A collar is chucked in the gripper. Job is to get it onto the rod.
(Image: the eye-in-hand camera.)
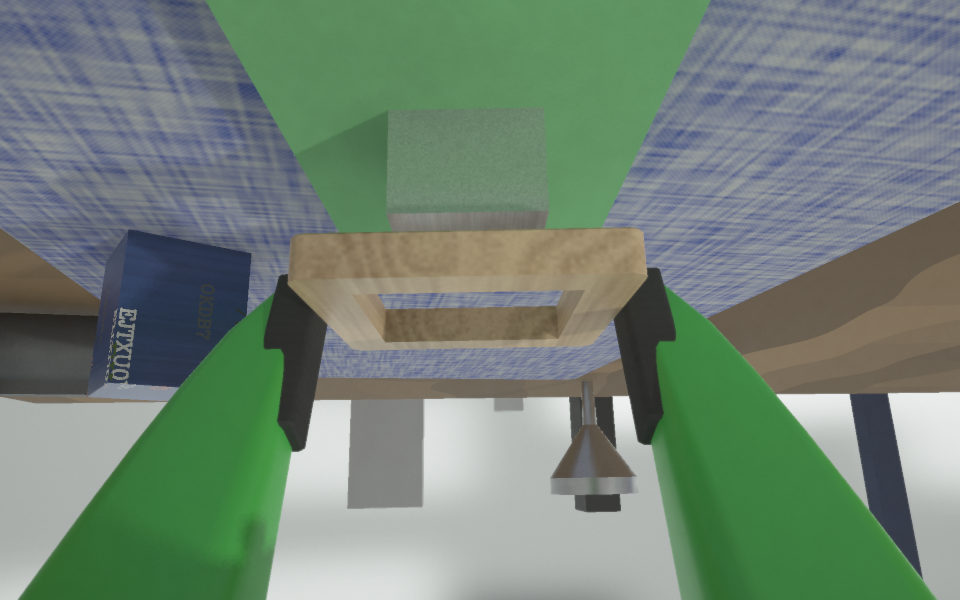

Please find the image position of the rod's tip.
(469, 241)
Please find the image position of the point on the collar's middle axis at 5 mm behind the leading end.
(470, 312)
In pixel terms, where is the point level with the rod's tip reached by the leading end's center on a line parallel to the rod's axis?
(469, 241)
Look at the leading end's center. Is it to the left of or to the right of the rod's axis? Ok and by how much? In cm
0.0 cm
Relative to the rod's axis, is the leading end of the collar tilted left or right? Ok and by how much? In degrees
0°
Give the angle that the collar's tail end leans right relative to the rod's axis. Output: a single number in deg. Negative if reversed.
0
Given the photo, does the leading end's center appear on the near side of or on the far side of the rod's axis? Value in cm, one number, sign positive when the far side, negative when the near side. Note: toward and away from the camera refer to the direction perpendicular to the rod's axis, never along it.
0.0
